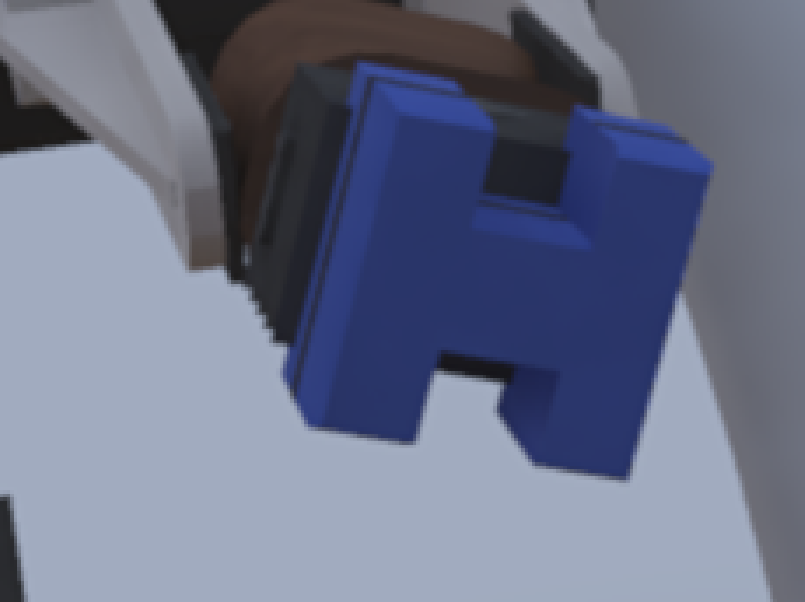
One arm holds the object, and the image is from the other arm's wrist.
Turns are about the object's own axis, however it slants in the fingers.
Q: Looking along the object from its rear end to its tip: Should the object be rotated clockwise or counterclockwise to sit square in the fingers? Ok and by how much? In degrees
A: clockwise, 20°
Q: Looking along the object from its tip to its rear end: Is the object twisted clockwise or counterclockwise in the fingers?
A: clockwise
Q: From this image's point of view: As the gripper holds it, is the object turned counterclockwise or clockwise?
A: clockwise
